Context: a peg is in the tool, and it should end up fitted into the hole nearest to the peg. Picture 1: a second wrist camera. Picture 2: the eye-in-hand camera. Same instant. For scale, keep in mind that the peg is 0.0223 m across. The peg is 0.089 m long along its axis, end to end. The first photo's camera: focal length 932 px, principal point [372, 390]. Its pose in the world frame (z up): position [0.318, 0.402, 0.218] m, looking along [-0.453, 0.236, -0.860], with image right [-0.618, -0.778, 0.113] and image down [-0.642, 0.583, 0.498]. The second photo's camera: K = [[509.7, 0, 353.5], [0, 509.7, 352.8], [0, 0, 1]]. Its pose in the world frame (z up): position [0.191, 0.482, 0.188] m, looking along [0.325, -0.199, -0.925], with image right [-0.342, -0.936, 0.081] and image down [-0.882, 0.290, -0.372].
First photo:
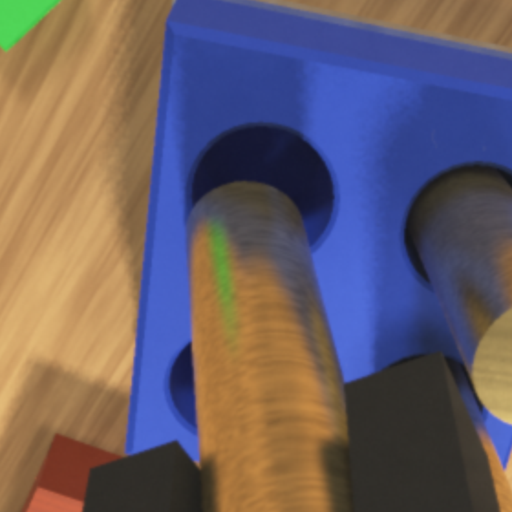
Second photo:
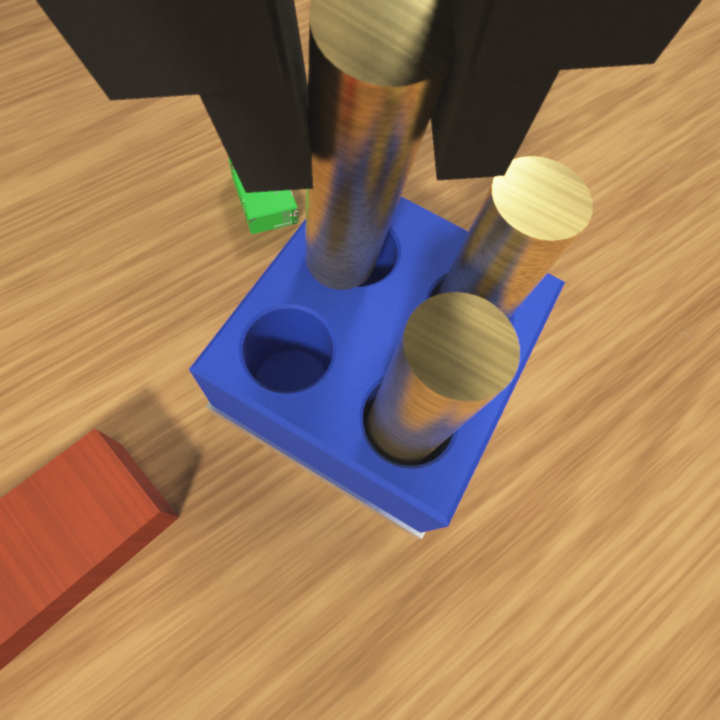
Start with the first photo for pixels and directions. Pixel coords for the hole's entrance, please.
[263, 199]

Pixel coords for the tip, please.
[245, 235]

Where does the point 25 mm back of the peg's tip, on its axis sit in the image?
[257, 310]

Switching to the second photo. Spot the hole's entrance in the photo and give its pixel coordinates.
[357, 248]

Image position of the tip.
[340, 256]

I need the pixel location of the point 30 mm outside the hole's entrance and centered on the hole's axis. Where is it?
[367, 185]

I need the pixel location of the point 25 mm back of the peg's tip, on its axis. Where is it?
[347, 220]

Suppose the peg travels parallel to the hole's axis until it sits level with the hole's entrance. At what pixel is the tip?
[340, 259]

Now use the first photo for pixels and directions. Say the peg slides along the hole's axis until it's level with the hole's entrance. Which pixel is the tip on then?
[245, 231]

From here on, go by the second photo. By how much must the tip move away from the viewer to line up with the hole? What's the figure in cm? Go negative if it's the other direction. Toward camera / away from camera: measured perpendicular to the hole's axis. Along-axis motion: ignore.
0.53

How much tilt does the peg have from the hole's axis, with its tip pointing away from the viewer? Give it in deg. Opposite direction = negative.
10

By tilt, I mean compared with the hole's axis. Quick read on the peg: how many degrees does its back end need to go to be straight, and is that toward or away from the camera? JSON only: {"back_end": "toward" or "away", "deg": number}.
{"back_end": "away", "deg": 10}
